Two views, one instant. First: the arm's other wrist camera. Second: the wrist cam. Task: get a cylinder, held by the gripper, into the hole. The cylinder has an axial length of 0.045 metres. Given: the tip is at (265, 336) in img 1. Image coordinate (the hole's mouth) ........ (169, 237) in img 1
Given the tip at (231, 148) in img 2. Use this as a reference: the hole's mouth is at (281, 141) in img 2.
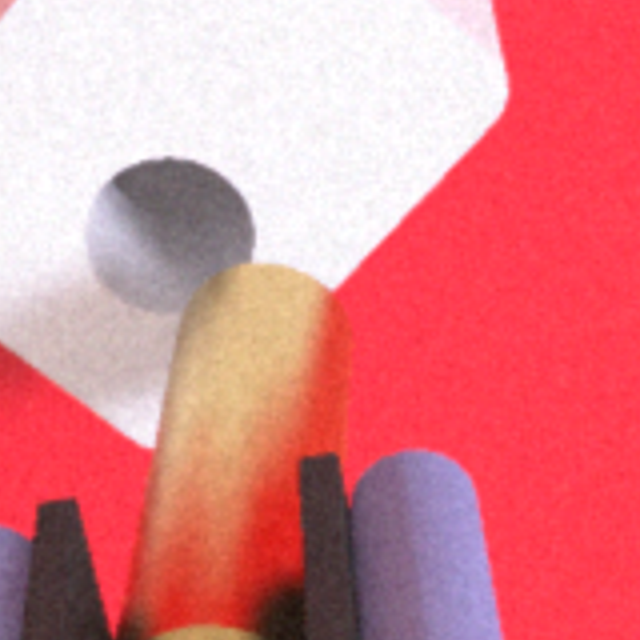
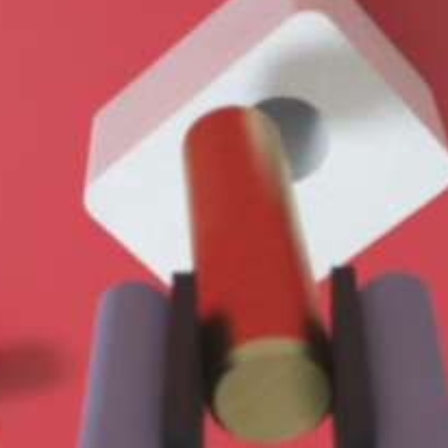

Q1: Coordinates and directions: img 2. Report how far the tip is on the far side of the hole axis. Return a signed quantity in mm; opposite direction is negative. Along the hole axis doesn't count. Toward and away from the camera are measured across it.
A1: -4.5

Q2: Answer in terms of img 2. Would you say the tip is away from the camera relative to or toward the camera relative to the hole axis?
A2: toward

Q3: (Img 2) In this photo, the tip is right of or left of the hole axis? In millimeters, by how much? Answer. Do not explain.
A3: left, 5.7 mm

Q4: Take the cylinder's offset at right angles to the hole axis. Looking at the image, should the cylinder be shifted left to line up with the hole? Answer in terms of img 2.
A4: No

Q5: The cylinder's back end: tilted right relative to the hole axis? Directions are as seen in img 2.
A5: yes

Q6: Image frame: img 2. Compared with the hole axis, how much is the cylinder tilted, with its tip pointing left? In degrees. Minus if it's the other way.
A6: +3
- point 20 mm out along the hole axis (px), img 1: (156, 368)
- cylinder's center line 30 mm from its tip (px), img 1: (232, 576)
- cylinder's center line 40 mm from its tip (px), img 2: (267, 364)
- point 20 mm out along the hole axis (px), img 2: (291, 229)
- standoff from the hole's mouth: 9.1 mm
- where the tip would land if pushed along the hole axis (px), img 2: (229, 111)
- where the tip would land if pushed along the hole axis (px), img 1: (267, 278)

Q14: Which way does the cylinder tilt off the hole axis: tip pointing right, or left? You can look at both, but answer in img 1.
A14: right

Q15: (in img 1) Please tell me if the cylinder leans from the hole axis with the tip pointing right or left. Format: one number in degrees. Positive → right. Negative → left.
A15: +3
